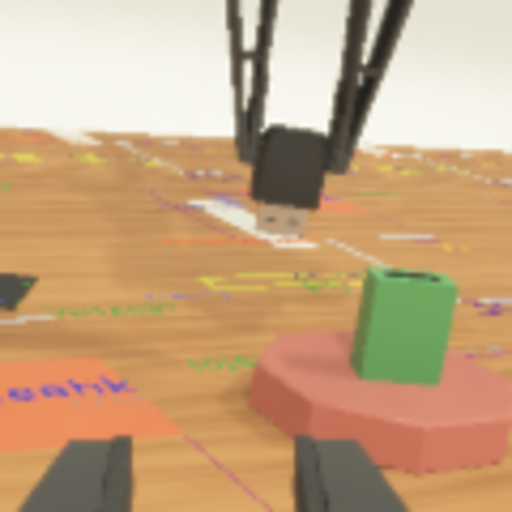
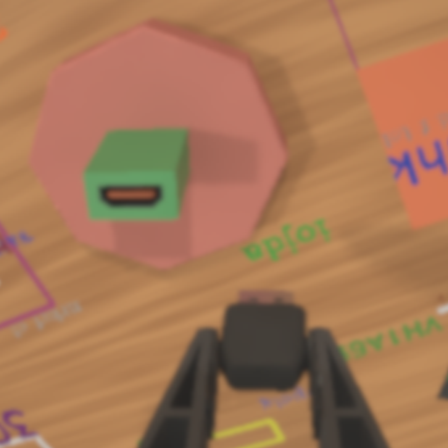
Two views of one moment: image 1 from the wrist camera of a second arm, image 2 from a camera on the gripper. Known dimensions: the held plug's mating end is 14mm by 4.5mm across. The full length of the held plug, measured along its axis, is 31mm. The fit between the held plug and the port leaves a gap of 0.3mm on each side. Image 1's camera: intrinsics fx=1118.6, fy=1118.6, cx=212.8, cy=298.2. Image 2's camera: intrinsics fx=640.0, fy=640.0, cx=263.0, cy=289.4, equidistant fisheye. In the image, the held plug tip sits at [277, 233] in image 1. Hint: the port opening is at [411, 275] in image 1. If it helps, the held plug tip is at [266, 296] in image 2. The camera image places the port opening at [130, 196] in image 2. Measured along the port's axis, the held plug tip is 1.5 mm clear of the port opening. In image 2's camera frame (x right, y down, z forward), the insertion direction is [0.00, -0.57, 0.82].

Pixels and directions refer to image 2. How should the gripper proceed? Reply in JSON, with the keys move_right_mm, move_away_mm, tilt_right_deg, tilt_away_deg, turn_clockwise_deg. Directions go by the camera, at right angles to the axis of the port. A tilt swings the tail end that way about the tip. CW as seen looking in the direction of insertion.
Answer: {"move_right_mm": -37.1, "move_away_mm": -21.9, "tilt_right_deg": 2, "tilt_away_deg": 0, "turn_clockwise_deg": 0}
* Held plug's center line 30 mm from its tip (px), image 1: [296, 130]
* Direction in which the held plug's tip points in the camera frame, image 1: [-0.16, 0.95, 0.27]
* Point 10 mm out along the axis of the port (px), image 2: [122, 216]
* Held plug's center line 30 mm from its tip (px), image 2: [262, 376]
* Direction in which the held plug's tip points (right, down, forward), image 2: [0.04, -0.58, 0.82]
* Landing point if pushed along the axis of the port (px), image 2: [266, 293]
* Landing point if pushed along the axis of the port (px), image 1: [277, 238]

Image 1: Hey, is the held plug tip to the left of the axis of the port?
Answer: Yes

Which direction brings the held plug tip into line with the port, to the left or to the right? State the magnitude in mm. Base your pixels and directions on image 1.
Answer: Right, 38.5 mm

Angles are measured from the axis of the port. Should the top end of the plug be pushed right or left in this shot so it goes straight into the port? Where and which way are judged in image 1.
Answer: Left.
